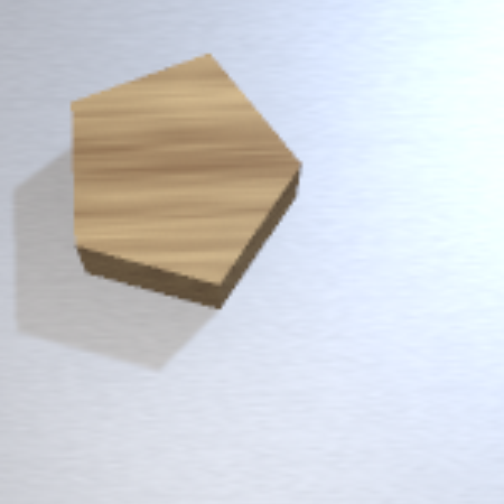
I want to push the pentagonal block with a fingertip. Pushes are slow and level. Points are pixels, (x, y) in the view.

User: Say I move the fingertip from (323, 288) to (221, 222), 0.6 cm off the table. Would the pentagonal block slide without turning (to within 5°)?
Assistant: Yes.
